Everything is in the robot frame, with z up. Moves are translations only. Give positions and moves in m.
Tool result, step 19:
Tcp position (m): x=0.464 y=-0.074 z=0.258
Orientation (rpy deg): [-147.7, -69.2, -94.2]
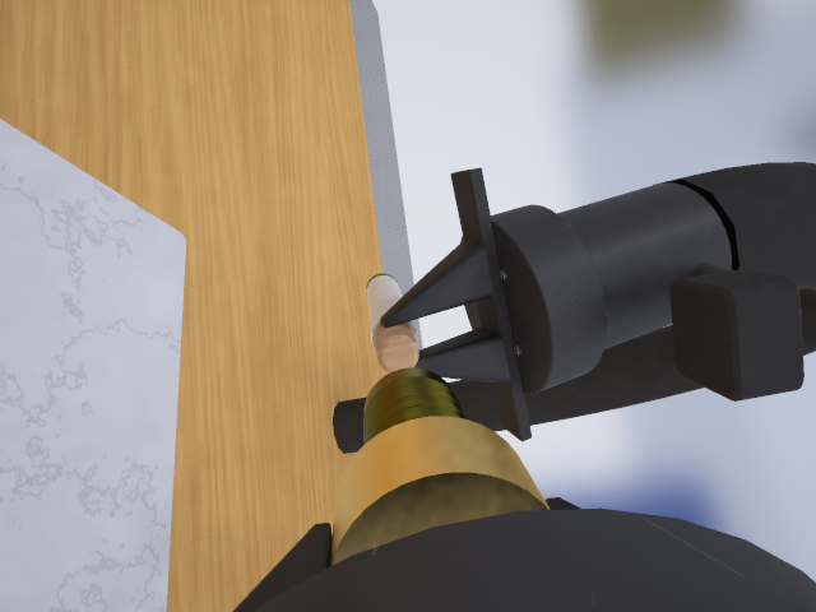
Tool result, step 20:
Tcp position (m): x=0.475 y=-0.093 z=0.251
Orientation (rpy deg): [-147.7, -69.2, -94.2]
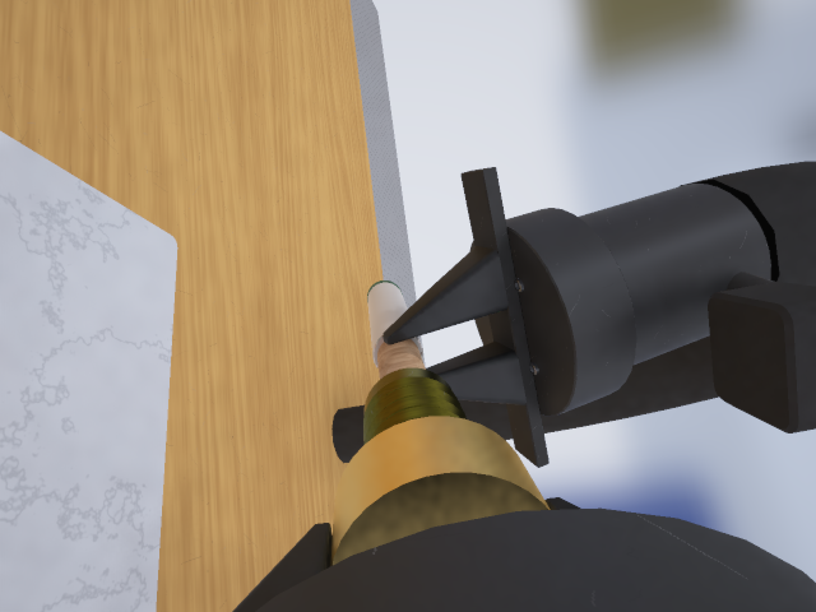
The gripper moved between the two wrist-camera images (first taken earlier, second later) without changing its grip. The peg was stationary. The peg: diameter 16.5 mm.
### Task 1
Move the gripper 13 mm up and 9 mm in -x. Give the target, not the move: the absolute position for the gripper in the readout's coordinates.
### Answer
x=0.466 y=-0.093 z=0.264
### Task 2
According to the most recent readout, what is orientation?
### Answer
[-147.7, -69.2, -94.2]
